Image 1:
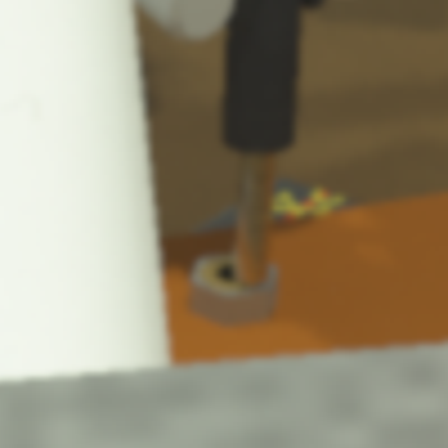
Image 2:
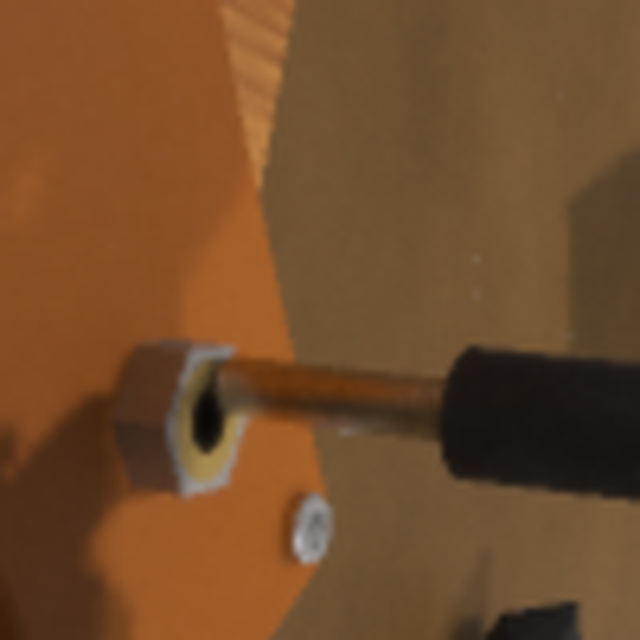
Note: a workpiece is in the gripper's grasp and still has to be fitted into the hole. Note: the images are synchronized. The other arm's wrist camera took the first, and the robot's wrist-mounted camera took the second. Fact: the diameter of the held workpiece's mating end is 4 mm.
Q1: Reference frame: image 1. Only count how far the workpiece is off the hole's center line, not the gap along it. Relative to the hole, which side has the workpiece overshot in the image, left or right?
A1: Right

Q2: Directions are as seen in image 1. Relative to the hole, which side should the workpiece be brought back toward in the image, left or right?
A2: Left

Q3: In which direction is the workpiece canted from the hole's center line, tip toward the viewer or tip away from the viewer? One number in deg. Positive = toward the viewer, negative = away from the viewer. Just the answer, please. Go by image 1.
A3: 1

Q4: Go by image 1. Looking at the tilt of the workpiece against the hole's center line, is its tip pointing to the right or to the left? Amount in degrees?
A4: left, 1 deg

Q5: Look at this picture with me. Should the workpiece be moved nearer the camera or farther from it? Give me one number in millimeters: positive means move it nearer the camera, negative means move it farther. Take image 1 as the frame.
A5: -1.8 mm

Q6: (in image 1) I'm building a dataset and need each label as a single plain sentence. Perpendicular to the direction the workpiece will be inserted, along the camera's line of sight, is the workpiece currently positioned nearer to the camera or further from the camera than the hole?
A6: It is positioned nearer to the camera.

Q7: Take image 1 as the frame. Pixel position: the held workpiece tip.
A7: (251, 280)

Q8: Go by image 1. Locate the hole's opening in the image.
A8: (234, 274)

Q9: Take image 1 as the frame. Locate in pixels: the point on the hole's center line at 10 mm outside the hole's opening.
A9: (236, 197)

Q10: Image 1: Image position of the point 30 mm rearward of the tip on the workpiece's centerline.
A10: (263, 40)

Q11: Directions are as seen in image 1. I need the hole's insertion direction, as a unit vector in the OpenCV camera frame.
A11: [0.02, 0.82, 0.57]

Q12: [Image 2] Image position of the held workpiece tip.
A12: (223, 384)

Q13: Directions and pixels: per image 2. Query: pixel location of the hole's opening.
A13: (208, 419)

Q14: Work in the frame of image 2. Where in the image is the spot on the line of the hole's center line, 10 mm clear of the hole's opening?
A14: (341, 438)

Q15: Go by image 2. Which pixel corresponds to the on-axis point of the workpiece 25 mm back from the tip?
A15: (570, 424)

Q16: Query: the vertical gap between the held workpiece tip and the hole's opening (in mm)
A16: 0.2 mm

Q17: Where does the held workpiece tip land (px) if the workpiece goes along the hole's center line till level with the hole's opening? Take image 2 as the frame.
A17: (221, 384)

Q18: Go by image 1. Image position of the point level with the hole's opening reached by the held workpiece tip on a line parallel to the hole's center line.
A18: (251, 282)
